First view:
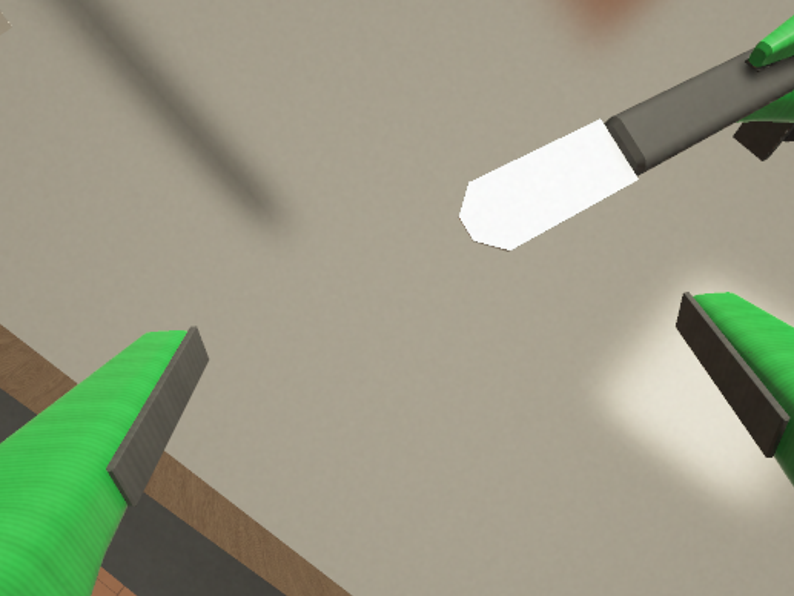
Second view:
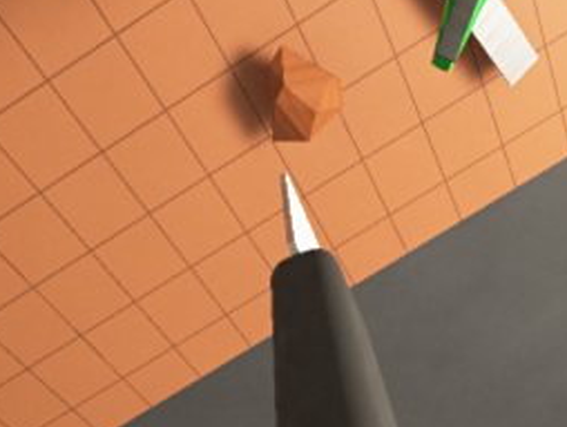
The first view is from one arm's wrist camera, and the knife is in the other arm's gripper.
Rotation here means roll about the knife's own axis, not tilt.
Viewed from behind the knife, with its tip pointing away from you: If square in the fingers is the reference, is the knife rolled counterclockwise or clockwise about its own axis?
Counterclockwise
